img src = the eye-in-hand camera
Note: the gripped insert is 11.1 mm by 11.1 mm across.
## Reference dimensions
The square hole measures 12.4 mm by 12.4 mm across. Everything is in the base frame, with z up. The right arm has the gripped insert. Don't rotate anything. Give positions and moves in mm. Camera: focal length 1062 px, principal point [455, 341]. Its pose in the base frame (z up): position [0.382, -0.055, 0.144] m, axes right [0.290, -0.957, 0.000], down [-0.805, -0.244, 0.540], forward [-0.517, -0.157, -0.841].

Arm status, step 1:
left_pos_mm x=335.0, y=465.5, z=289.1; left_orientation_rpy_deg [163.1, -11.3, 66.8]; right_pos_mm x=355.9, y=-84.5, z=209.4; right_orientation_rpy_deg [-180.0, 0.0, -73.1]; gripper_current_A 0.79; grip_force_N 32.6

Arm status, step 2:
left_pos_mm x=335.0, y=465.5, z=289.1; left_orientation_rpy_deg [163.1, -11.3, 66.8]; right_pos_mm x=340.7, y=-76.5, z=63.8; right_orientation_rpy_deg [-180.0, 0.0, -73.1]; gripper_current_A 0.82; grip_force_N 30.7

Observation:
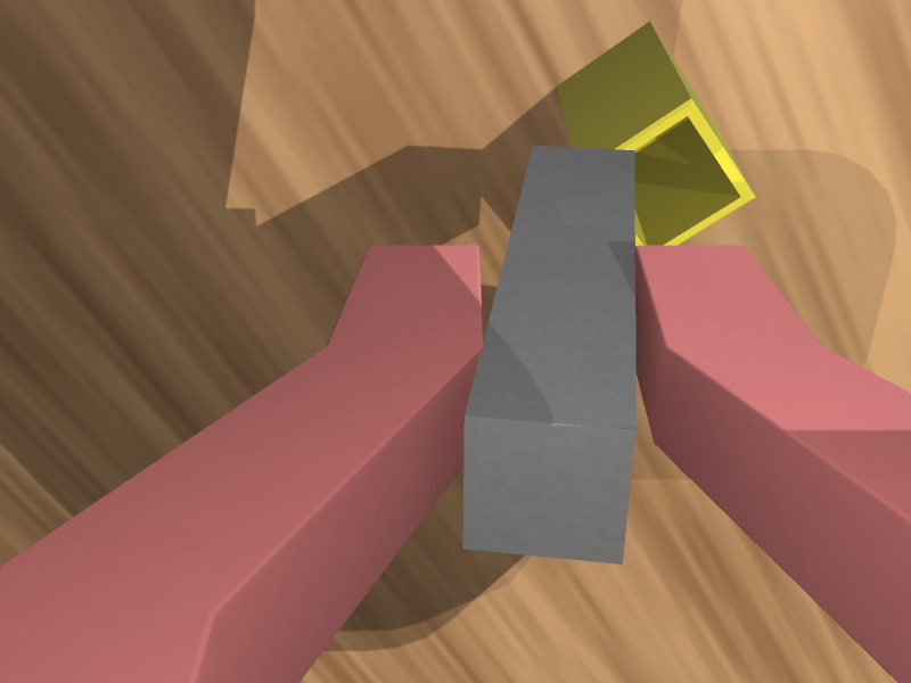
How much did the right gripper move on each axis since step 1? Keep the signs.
x=-15.2, y=8.0, z=-145.6
